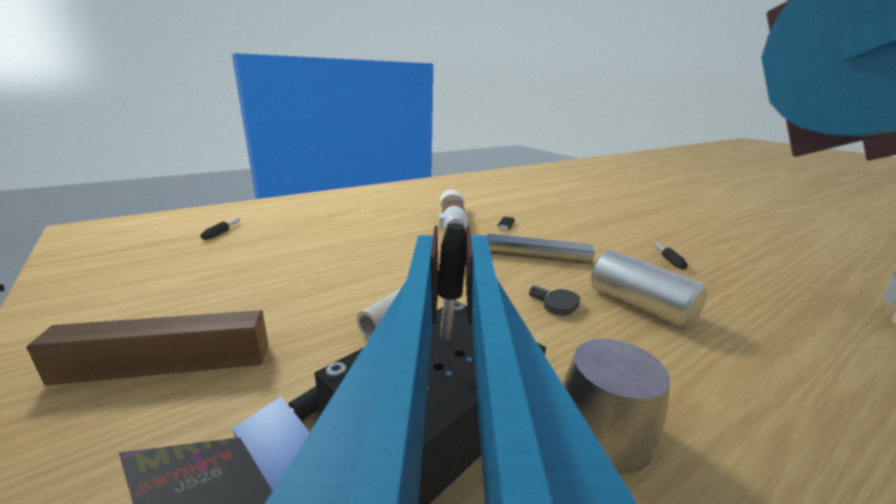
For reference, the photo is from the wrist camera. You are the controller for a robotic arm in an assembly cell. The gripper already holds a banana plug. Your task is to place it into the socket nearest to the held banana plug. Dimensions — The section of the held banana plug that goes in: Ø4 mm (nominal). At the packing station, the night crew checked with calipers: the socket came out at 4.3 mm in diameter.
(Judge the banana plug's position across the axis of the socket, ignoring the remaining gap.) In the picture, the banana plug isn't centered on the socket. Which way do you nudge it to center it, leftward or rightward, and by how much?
Leftward, 2.1 mm
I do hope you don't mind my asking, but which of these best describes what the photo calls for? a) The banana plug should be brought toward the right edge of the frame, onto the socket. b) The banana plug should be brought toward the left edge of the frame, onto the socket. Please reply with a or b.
b
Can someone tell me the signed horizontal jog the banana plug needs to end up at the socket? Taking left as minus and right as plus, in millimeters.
-2.1 mm
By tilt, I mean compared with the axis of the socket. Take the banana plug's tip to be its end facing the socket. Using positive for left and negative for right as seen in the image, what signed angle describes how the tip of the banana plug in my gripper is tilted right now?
3°
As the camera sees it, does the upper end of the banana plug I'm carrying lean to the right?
Yes
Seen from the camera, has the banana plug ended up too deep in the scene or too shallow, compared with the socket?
Too deep
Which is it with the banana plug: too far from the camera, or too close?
Too far from the camera, 2.6 mm.
